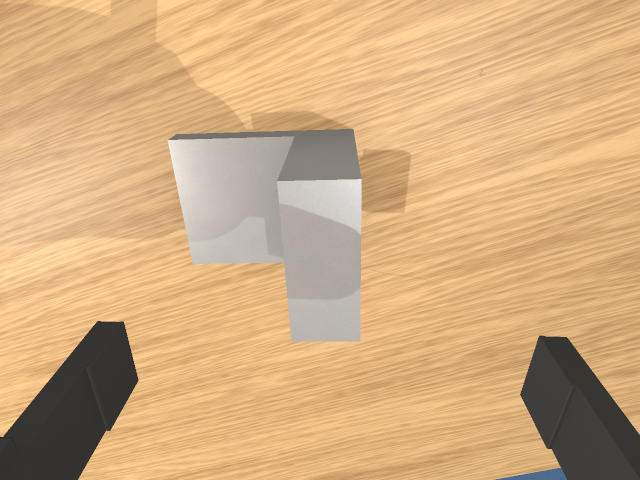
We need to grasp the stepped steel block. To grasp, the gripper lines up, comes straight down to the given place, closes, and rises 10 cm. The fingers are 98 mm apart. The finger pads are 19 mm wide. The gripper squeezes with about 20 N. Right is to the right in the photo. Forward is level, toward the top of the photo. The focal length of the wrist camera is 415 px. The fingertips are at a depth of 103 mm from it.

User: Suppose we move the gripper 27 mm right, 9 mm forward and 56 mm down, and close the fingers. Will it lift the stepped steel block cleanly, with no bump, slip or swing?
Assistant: Yes.

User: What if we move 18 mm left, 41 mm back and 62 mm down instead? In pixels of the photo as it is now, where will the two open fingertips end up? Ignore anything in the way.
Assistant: (174, 323) and (403, 331)

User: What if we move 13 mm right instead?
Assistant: (184, 353) and (583, 367)
